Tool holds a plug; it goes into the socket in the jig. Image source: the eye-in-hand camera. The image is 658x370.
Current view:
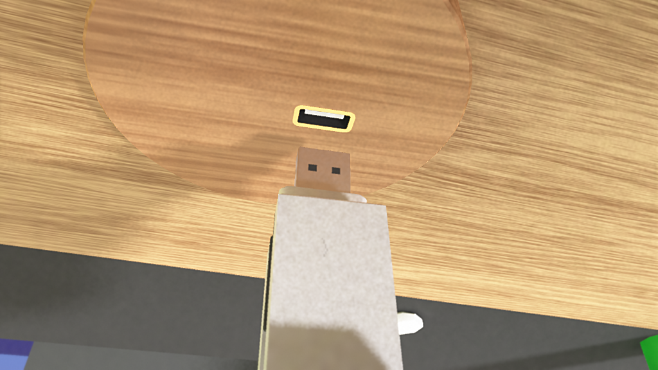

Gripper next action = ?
It's lined up and straight, so push it straight in.

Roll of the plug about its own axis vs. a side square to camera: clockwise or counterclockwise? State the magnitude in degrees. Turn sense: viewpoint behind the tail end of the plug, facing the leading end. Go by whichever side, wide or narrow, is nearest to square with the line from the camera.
clockwise, 9.5°
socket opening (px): (323, 119)
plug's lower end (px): (323, 155)
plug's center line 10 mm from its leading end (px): (321, 190)
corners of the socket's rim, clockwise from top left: (299, 108), (351, 115), (346, 129), (296, 122)
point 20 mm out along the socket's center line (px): (321, 186)
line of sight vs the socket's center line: 47.2°
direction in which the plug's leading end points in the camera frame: [0.03, -0.82, 0.57]
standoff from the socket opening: 11.0 mm
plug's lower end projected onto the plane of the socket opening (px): (324, 120)
